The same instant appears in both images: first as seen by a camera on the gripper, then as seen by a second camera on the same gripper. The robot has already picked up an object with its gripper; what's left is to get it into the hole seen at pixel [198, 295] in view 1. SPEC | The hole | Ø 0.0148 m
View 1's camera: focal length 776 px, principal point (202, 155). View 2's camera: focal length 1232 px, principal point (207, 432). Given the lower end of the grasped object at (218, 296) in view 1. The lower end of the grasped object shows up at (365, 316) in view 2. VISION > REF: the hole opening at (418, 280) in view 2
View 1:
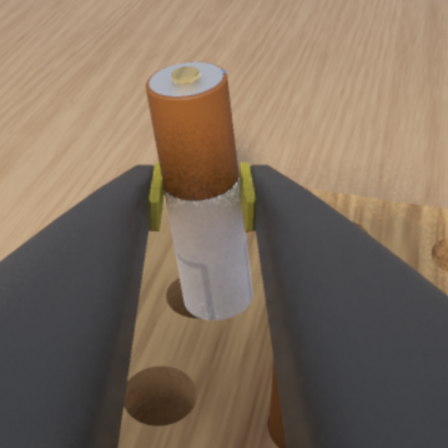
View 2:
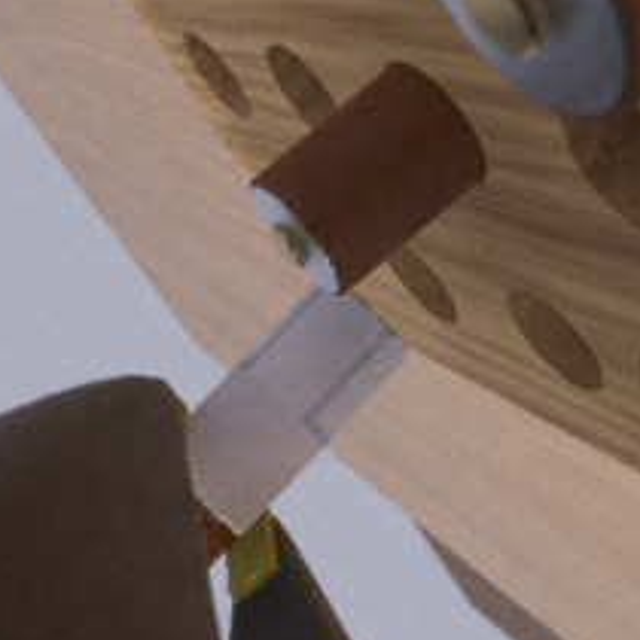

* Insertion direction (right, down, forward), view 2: [0.76, -0.64, 0.07]
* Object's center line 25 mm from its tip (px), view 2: (220, 469)
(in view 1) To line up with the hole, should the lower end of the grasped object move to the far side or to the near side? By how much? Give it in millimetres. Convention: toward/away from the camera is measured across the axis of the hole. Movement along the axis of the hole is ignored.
Far side, 13 mm
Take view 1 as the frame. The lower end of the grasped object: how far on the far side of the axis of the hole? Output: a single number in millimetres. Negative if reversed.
-13
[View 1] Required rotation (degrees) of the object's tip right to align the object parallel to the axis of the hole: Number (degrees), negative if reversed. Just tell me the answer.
-7
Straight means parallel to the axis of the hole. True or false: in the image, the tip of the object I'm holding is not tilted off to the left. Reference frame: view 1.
True
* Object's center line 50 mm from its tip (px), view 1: (186, 78)
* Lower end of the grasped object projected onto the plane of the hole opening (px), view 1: (217, 336)
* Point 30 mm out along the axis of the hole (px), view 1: (197, 187)
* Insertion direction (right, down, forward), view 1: [0.00, 0.84, 0.55]
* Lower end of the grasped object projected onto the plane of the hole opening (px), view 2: (438, 255)
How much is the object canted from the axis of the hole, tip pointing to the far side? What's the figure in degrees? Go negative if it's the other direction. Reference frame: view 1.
-1
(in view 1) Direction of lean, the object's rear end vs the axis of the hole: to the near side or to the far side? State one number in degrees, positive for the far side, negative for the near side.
1
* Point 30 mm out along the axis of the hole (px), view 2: (242, 428)
